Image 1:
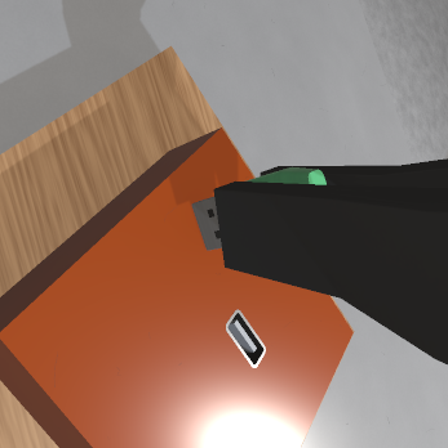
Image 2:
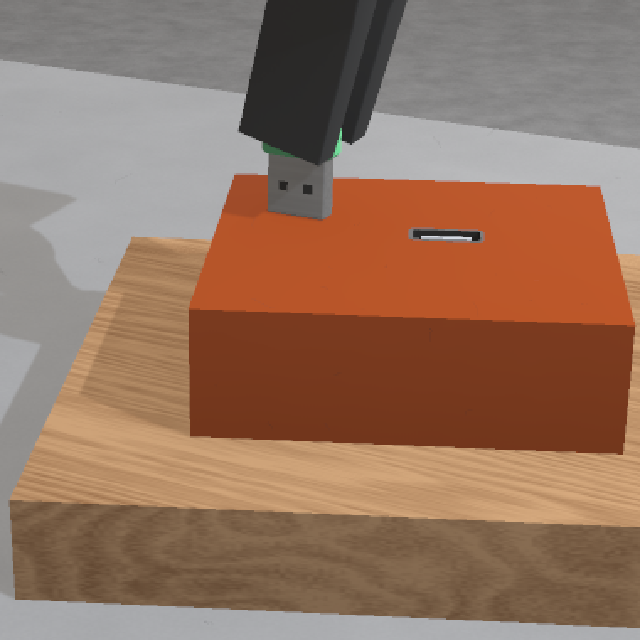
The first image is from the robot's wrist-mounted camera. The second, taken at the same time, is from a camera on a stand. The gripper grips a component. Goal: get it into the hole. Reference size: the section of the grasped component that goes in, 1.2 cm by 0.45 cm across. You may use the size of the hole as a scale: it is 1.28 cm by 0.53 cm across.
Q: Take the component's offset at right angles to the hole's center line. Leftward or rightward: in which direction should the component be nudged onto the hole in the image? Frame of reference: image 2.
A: Rightward
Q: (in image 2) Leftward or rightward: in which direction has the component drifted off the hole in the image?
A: Leftward
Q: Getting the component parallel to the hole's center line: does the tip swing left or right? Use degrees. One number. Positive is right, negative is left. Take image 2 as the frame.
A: 1
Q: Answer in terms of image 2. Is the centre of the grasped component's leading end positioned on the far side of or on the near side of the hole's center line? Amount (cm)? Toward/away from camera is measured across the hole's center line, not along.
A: far side, 1.00 cm
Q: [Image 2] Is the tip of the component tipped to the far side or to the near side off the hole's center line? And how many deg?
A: near side, 2 deg
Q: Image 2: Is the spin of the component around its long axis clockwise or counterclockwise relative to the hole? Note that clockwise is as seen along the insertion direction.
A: clockwise
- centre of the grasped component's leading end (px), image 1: (204, 225)
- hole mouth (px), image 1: (246, 338)
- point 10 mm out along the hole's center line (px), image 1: (277, 339)
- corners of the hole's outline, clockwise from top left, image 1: (237, 311), (264, 349), (254, 366), (226, 327)
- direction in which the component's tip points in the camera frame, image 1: [-0.65, 0.23, 0.72]
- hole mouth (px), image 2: (446, 235)
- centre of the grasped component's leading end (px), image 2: (299, 213)
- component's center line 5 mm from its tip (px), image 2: (300, 188)
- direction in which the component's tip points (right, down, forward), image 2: [-0.03, 0.92, 0.39]
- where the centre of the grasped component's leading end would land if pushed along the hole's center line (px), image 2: (299, 214)
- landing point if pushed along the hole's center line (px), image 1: (204, 225)
